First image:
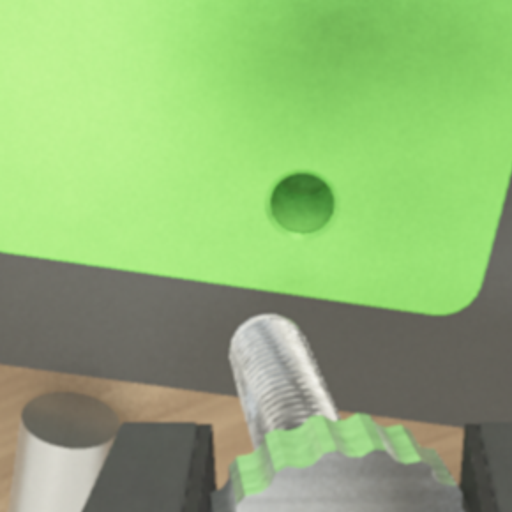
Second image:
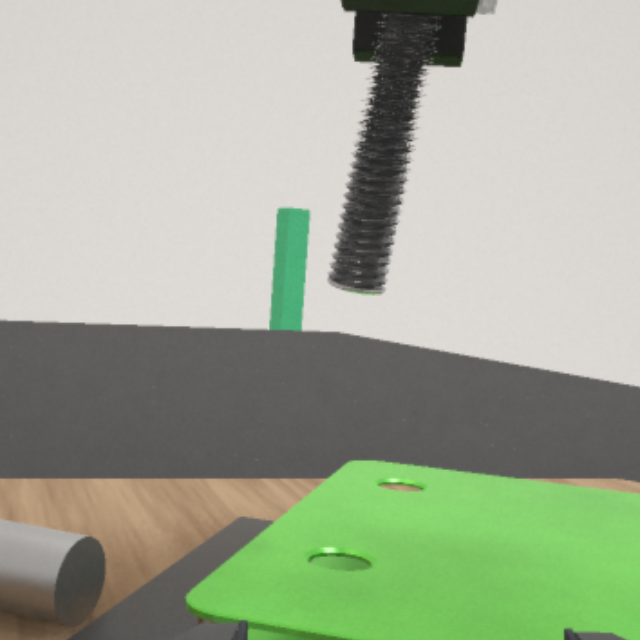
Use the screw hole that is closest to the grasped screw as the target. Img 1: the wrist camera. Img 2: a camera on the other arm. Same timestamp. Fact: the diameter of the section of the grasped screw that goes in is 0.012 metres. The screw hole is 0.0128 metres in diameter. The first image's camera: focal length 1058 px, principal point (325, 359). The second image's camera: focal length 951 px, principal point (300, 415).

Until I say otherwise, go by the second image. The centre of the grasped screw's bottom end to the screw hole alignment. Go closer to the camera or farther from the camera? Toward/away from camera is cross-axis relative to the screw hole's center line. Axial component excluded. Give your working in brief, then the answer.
The second image: tip at (355, 287), screw hole at (340, 558)
The first image: tip at (267, 349), screw hole at (302, 205)
Let g be the gap along the axis, d the offset away from the second image's camera, and s the offset to the right in the second image
s ≈ -1.4 mm
In the second image it looks 52.4 mm out along the axis: 0.96 g + 0.3 d = 52.4
In the first image it looks -4.3 mm across the axis (right is positive): -0.99 d - 0.1 s = -4.3
Solving: g = 53.2 mm, d = 4.5 mm
Answer: Closer

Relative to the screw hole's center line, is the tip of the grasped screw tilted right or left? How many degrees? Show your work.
Tip at (355, 287)
30 mm back along its center line: (387, 129)
If it were straight, that would be at (368, 128)
The difference has a component of 19.0 px right
At about 5.34 px/mm, that's 19.0 / 5.34 = 3.6 mm
Its back end leans asin(3.6 / 30) = 7° that way, so its tip points left
Answer: Left, 7°

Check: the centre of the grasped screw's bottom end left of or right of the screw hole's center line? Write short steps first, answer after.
Tip at (355, 287), screw hole at (340, 558)
Gap along the axis ≈ 53.5 mm
Pushed straight in, it lands at (334, 551)
Its miss has a component of 6.8 px left
Scale that way ≈ 4.97 px/mm
Offset = 6.8 / 4.97 = 1.4 mm
Answer: Left

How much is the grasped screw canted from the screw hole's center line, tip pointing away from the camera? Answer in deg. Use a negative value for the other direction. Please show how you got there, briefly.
If it were straight, the grasped screw would be seen about 89° from end-on
It's seen about 78° from end-on
Its back end leans 89 - 78 = 11° closer to the camera, so its tip points farther from the camera
Answer: 11

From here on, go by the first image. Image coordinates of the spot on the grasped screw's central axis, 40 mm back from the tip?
(312, 476)

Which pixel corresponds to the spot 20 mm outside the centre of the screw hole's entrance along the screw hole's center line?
(300, 248)

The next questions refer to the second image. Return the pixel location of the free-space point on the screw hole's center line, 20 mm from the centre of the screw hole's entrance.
(348, 460)

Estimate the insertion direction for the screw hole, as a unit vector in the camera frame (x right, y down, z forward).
[-0.07, 0.99, 0.15]

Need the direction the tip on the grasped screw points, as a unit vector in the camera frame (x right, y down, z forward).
[-0.18, 0.92, 0.34]

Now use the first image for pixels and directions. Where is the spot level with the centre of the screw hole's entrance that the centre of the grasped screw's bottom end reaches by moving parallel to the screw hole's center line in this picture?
(280, 212)
